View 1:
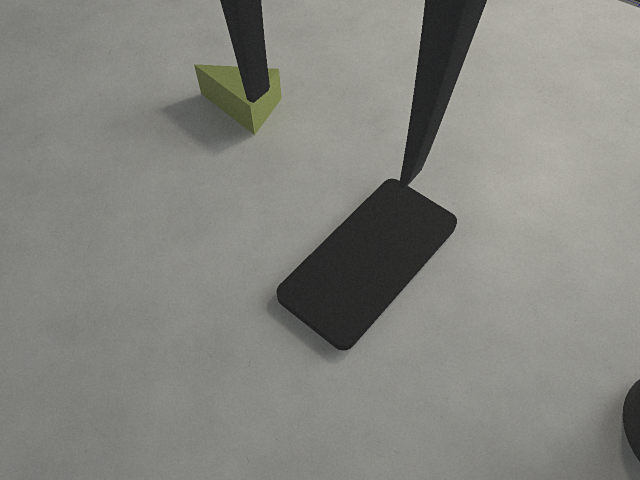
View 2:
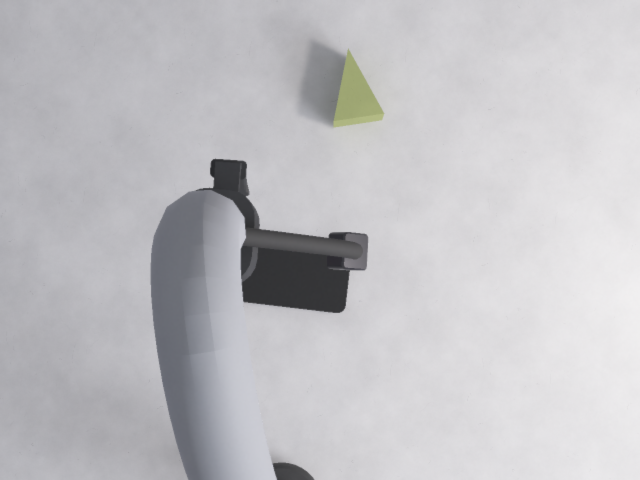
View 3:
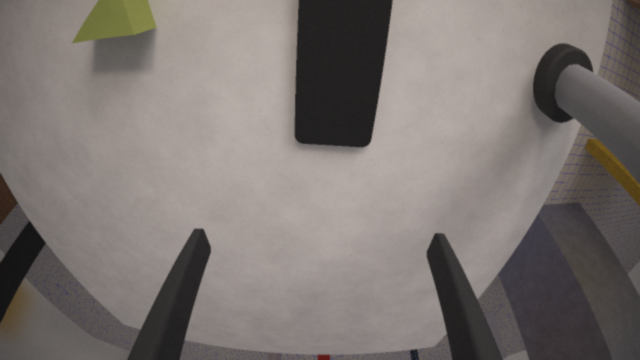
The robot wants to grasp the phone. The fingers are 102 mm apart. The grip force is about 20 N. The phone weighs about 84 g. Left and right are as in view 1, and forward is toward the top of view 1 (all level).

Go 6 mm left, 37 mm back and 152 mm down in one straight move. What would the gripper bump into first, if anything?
Nothing
